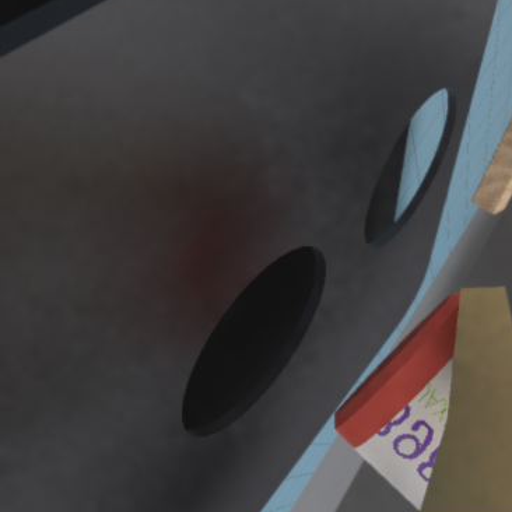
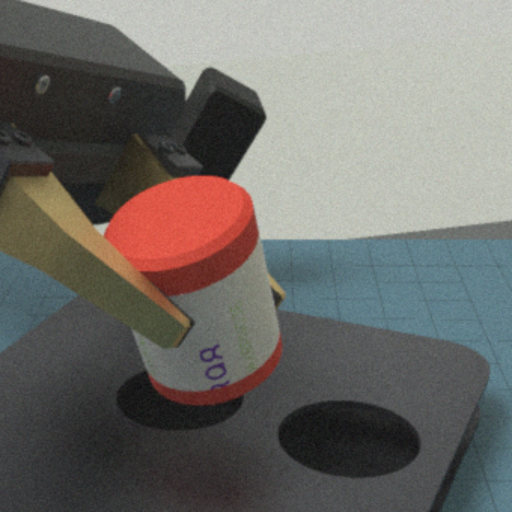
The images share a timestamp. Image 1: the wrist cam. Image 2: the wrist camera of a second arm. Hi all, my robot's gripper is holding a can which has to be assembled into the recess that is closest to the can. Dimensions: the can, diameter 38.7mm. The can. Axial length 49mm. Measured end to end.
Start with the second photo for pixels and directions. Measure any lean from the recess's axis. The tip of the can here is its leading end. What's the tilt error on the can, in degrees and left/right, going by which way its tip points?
13° right
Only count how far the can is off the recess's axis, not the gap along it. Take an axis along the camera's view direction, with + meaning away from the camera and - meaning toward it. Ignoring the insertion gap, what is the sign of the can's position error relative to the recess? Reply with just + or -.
-
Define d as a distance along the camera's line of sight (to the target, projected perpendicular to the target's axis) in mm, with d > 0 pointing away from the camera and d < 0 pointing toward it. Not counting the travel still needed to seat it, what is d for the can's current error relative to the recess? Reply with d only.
-14.2
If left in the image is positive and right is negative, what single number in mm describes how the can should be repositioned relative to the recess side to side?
+10.9 mm
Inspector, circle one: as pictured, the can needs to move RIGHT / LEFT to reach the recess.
Left
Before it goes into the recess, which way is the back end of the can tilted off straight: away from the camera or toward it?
The back end is tilted 12° toward the camera.
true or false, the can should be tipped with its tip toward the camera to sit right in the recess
true
